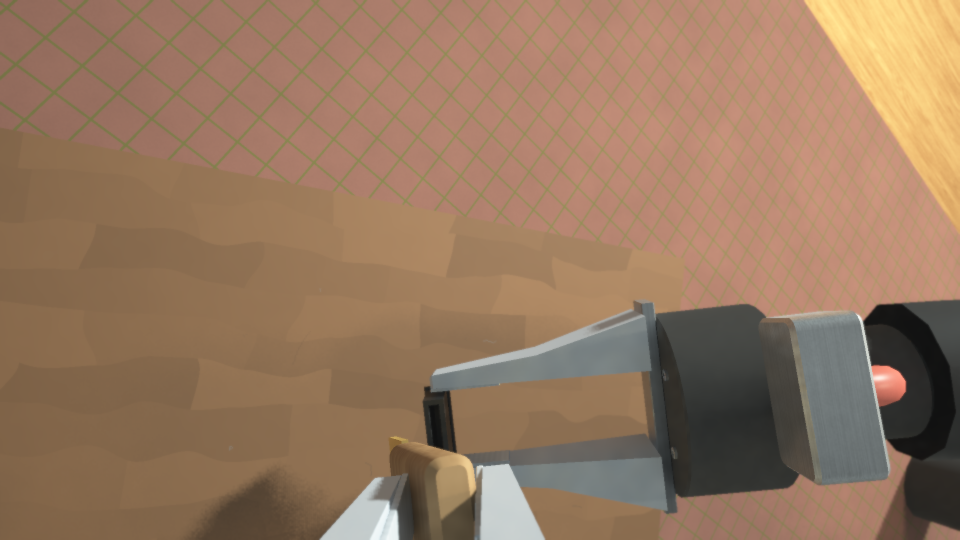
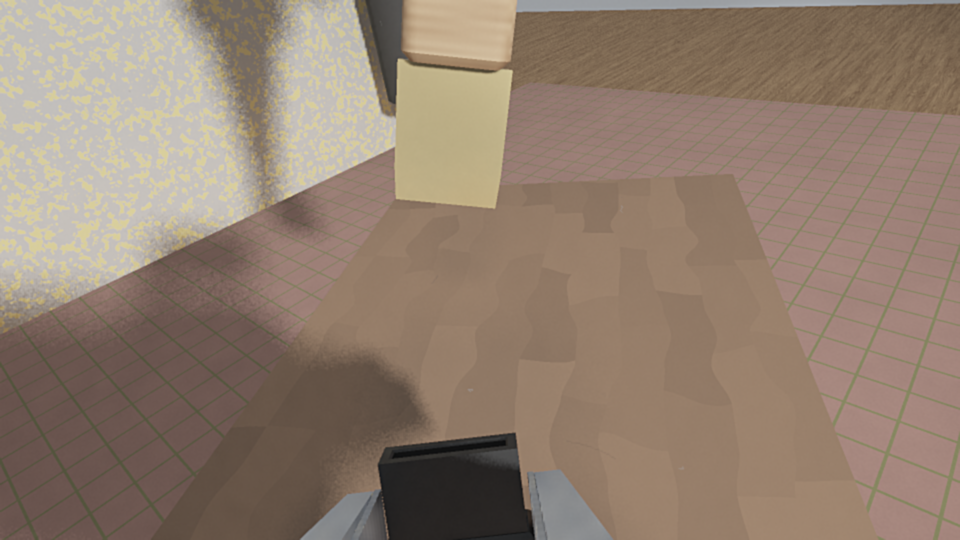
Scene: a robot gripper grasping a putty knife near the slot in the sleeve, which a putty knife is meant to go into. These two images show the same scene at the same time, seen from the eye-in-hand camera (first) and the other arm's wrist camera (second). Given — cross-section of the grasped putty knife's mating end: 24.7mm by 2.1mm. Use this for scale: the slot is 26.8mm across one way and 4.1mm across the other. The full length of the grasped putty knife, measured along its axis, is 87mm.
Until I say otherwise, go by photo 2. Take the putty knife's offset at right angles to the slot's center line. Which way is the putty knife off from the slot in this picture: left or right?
right
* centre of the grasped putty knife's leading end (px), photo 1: [393, 472]
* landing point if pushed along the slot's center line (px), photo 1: [413, 424]
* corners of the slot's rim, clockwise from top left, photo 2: [393, 450], [505, 437], [505, 445], [390, 458]
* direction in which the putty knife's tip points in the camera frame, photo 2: [-0.10, 0.90, 0.42]
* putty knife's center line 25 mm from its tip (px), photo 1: [405, 480]
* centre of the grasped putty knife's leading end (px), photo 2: [445, 202]
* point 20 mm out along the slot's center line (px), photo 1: [432, 450]
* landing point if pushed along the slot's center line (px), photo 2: [475, 428]
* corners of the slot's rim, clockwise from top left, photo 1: [428, 406], [438, 405], [444, 464], [435, 465]

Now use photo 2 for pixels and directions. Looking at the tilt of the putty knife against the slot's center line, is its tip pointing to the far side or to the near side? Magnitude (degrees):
20.6° to the far side

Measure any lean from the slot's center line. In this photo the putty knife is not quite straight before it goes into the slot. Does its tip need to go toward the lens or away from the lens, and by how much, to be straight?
Toward the lens, 20.6°
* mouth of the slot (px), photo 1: [436, 435]
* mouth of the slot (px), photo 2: [448, 447]
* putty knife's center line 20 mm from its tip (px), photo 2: [451, 118]

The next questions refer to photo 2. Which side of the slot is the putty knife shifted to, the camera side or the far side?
The far side, 9.0 mm.

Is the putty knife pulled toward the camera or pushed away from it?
pushed
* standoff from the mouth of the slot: 56.7 mm

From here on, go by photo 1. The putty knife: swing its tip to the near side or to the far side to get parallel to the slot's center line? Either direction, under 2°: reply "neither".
near side

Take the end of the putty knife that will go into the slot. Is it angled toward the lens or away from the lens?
Away from the lens
